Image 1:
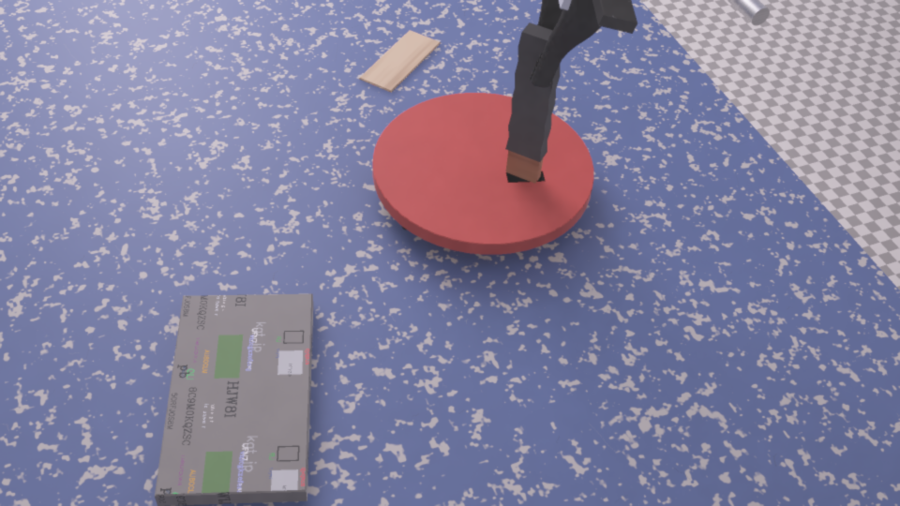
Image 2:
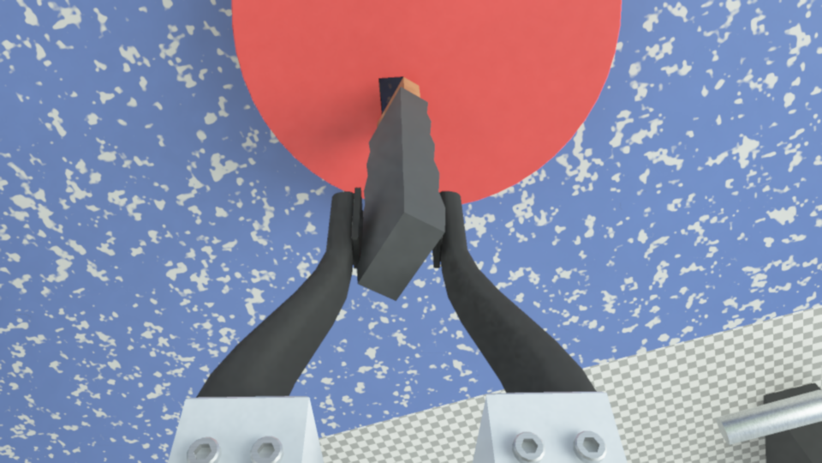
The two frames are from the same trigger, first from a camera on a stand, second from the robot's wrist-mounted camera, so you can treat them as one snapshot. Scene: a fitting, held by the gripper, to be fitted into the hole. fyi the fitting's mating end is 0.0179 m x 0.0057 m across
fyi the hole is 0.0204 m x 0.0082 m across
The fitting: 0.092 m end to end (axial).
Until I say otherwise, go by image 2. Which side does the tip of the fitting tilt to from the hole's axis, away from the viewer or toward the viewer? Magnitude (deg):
0.0°
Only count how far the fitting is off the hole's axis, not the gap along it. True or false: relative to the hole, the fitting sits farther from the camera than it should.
False
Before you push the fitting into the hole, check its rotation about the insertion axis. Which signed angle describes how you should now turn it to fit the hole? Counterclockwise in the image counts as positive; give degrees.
+33.7°
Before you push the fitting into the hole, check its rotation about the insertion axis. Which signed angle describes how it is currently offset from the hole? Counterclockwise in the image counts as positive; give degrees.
-33.7°
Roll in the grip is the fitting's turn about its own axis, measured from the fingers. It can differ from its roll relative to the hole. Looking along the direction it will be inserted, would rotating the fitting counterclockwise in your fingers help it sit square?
Yes
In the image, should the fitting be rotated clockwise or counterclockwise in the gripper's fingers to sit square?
counterclockwise
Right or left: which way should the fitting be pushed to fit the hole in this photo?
It should be pushed to the left.
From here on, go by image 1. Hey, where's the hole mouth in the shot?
(525, 176)
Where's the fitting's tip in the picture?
(522, 174)
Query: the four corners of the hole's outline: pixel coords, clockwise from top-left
(505, 172), (542, 170), (545, 181), (507, 182)
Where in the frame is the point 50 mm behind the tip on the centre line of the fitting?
(533, 102)
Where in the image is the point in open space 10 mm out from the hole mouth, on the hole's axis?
(527, 163)
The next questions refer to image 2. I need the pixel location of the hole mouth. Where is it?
(393, 107)
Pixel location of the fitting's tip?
(397, 104)
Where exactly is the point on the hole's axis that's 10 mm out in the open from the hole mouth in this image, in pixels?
(393, 118)
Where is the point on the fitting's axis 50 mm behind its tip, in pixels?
(398, 167)
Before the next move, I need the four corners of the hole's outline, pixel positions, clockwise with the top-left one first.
(378, 78), (403, 76), (407, 136), (383, 137)
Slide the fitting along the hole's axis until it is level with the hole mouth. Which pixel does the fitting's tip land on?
(397, 103)
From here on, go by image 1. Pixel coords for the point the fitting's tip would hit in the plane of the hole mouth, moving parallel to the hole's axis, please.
(522, 175)
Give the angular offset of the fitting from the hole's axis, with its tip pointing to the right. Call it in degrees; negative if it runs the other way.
0.0
